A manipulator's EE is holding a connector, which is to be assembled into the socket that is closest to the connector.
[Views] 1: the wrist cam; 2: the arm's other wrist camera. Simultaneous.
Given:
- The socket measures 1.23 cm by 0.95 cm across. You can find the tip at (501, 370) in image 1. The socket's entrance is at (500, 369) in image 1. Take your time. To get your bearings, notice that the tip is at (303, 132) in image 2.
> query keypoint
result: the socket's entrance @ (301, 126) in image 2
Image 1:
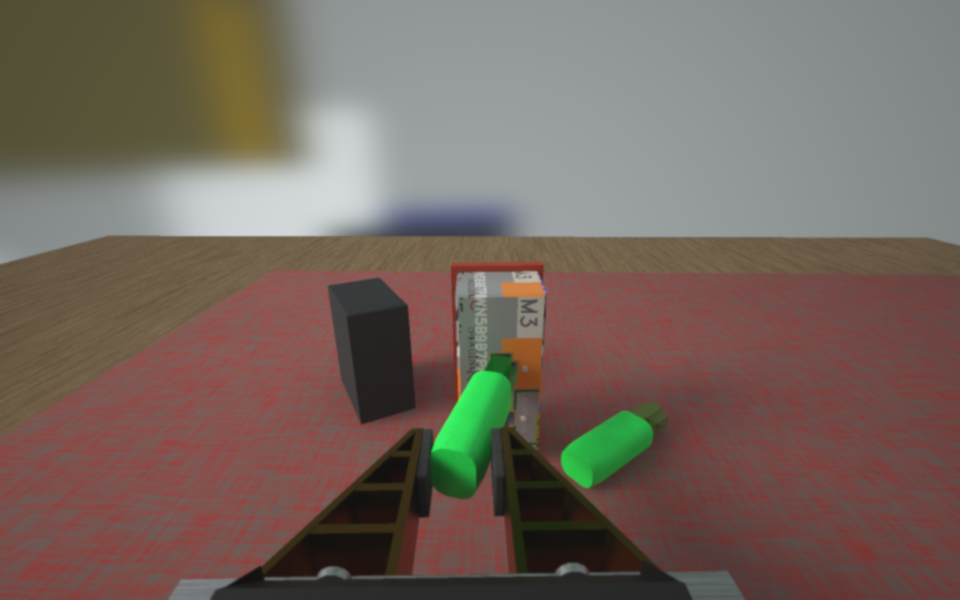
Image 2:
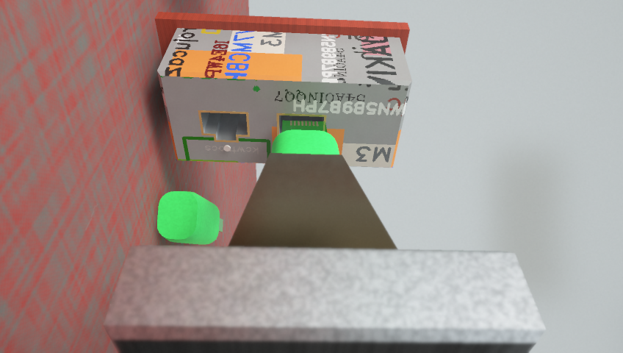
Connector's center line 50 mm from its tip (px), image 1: (455, 468)
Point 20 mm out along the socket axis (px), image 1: (504, 402)
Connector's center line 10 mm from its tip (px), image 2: (304, 146)
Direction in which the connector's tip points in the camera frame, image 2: [-0.04, -0.45, 0.89]
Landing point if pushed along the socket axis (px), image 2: (303, 127)
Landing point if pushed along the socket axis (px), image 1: (501, 367)
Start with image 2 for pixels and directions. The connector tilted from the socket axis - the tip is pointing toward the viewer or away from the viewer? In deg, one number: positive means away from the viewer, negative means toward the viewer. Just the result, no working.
+17
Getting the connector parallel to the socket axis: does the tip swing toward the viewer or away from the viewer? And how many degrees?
Toward, 17 degrees
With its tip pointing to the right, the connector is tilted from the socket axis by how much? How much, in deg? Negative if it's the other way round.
-1
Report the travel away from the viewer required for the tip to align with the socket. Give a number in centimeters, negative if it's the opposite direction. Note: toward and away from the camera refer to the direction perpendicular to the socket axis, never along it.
-0.02
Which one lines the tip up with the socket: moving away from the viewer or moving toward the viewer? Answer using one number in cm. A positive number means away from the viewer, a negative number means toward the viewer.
-0.02
